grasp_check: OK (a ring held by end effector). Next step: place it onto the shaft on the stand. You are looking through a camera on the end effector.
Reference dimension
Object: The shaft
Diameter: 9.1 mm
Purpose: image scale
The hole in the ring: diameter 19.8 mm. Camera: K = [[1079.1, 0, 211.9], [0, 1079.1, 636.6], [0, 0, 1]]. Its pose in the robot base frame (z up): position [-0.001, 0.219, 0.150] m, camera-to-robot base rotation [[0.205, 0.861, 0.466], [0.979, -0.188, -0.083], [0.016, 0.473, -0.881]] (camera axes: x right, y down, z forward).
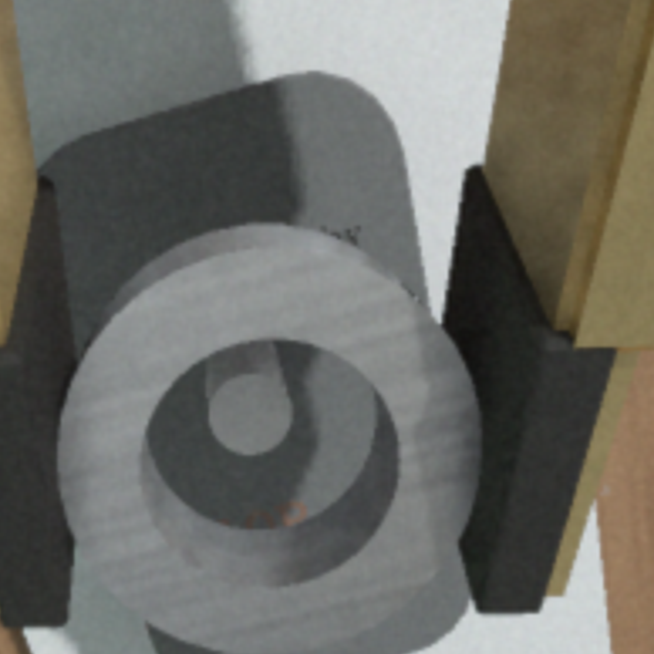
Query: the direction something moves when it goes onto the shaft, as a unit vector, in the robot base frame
[0.00, 0.00, -1.00]
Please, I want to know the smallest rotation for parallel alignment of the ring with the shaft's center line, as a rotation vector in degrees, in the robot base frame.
[0, 0, 0]
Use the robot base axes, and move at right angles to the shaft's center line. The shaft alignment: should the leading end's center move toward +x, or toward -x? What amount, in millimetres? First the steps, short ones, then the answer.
Move to the right ≈ -0.8 mm, along [0.02, 1.00, 0.00]
Move further from the camera ≈ 6.8 mm, along [1.00, -0.02, 0.00]
x: -0.8 × 0.02 + 6.8 × 1.0 = 6.8 mm
=> 6.8 mm +x
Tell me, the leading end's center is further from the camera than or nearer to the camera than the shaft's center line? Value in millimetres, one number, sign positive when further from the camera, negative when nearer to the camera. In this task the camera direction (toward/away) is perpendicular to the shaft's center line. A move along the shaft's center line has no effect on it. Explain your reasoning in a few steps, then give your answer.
Leading end at [260, 423], shaft at [250, 414]
Gap along the axis ≈ 25.3 mm
Pushed straight on, it lands at [247, 352]
Its miss has a component of 62.1 px nearer to the camera
Scale that way ≈ 9.15 px/mm
Offset = 62.1 / 9.15 = 6.8 mm
=> -6.8
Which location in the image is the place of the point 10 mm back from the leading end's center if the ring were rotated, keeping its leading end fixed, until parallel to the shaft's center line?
[267, 461]
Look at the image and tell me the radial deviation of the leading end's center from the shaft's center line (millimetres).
6.8
